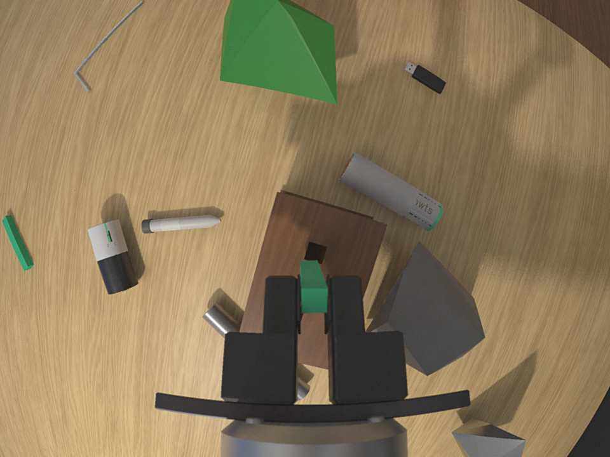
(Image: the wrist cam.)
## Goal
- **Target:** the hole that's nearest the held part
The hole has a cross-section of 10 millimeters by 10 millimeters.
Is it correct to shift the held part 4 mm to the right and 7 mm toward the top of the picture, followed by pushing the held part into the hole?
No. Tilt the held part's back end 2° toward the bottom of the picture, pivoting on its leading end. Roll it 16° clockwise, as seen from its back end. Then make that move, and slide it straight in.
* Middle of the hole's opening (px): [315, 252]
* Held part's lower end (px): [308, 268]
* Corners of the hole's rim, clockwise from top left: [309, 241], [327, 246], [321, 264], [303, 259]
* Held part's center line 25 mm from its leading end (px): [310, 279]
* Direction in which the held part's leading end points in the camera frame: [-0.02, -0.06, 1.00]
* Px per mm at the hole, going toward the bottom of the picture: 1.9
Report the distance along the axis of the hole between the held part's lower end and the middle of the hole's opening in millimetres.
Hard to tell from nearly end-on: roughly 0 to 15 mm. A look from the side would help.
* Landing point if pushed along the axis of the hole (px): [308, 265]
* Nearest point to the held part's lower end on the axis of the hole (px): [316, 255]
